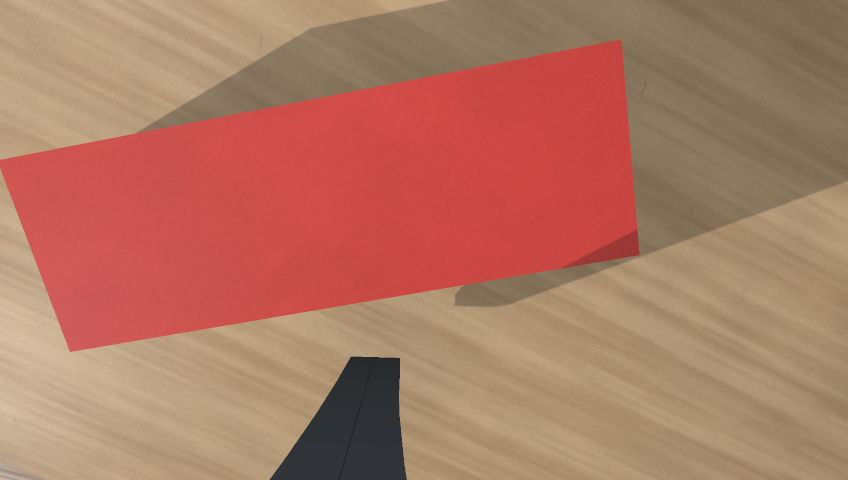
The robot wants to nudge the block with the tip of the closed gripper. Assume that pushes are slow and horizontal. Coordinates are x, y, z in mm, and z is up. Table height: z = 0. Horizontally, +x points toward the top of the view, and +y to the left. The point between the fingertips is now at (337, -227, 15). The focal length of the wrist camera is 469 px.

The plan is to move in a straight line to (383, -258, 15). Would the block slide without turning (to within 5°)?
No

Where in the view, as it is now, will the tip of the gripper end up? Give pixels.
(491, 201)

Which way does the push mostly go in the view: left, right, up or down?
up

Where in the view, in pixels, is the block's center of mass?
(337, 198)
